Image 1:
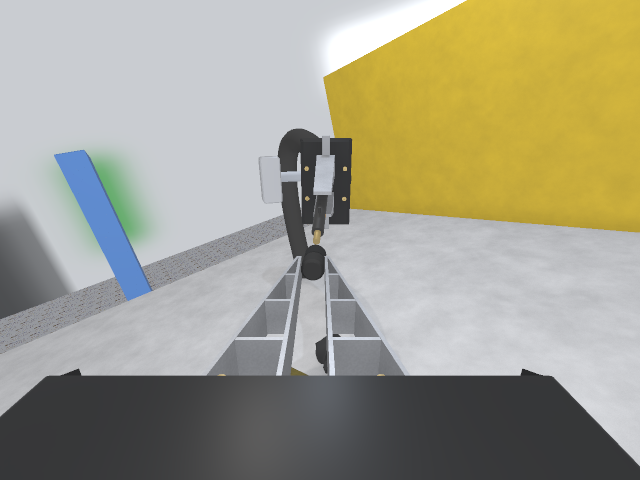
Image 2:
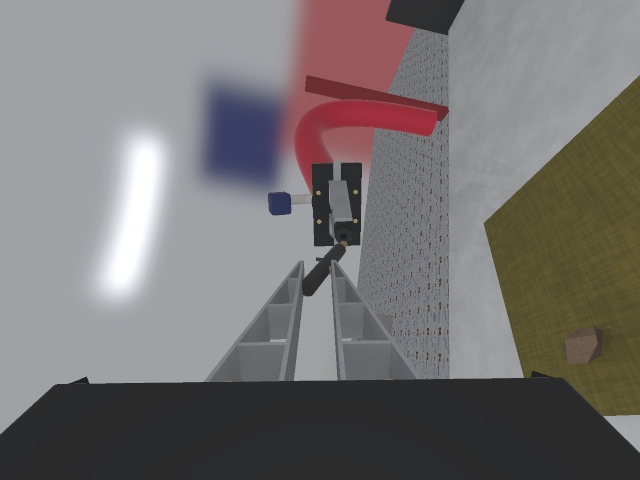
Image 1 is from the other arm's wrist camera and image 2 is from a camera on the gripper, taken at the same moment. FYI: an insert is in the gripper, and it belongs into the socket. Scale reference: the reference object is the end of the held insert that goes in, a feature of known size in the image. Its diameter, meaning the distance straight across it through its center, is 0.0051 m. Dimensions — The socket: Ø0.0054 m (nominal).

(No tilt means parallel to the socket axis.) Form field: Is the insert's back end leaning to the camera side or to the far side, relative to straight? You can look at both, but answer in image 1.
The back end leans 22° to the camera side.

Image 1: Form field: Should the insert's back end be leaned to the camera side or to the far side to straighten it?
The back end should be leaned 22° to the far side.

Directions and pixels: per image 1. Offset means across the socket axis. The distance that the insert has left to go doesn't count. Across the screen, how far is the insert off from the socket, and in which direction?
1.4 mm to the left

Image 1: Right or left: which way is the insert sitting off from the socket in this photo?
left
